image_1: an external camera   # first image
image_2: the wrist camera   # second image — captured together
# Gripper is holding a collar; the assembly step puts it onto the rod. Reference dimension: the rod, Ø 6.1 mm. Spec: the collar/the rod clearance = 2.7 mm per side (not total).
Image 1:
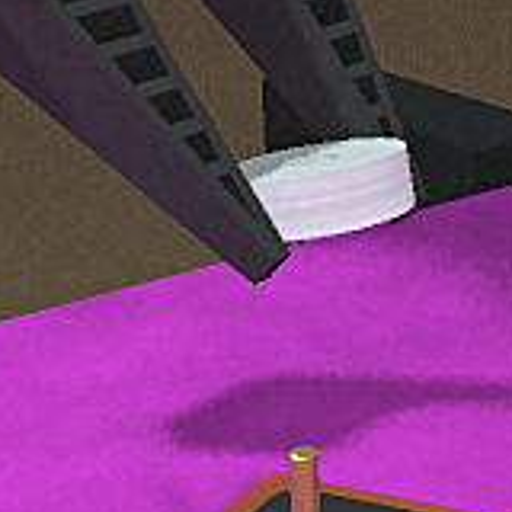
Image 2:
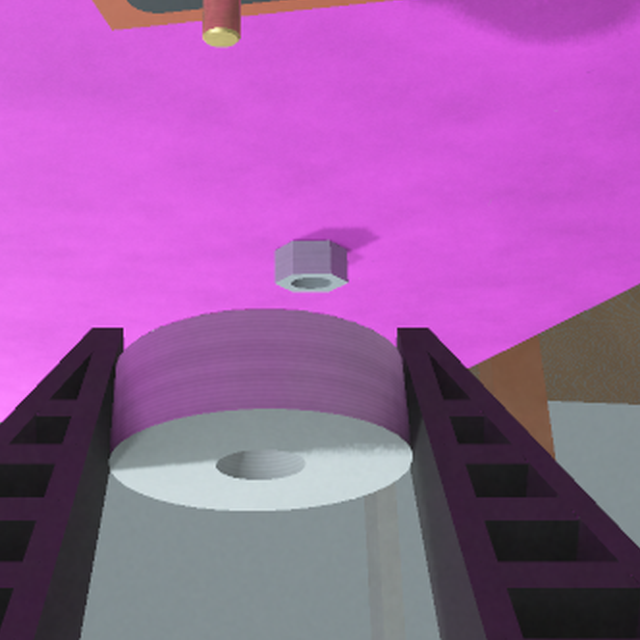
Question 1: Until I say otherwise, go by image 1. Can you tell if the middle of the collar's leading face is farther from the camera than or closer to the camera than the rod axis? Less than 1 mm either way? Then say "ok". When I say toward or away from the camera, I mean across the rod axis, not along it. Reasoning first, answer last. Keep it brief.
Image 1: leading end at [321, 218], rod at [303, 451]
Image 2: leading end at [259, 370], rod at [221, 39]
Let g be the gap along the axis, d the offset away from image 1's camera, and s the offset to the right in image 1
s ≈ 5.4 mm
In image 1 it looks 46.1 mm out along the axis: 0.91 g + 0.42 d = 46.1
In image 2 it looks 44.3 mm out along the axis: 0.88 g - 0.33 d + 0.35 s = 44.3
Solving: g = 49.3 mm, d = 2.9 mm
So: Farther

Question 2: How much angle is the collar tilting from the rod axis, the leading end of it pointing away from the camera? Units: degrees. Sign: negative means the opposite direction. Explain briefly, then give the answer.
If it were straight, the collar would be seen about 71° from end-on
It's seen about 79° from end-on
Its tail end leans 79 - 71 = 8° farther from the camera, so its leading end points closer to the camera
So: -8

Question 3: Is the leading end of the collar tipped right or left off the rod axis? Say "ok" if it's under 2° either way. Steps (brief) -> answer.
Leading end at [321, 218]
10 mm back along its center line: [312, 170]
If it were straight, that would be at [319, 171]
The difference has a component of 6.8 px left
At about 5.05 px/mm, that's 6.8 / 5.05 = 1.3 mm
Its tail end leans asin(1.3 / 10) = 7° that way, so its leading end points right
So: Right

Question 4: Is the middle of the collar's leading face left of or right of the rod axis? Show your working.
Leading end at [321, 218], rod at [303, 451]
Gap along the axis ≈ 49.4 mm
Pushed straight on, it lands at [329, 444]
Its miss has a component of 26.2 px right
Scale that way ≈ 4.86 px/mm
Offset = 26.2 / 4.86 = 5.4 mm
So: Right
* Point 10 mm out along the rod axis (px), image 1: [301, 407]
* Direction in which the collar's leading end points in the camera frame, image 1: [0.16, 0.97, 0.20]
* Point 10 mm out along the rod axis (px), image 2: [220, 97]
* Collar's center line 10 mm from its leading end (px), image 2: [260, 447]
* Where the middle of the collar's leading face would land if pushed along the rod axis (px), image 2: [258, 45]

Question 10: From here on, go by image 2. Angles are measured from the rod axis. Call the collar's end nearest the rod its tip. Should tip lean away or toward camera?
toward
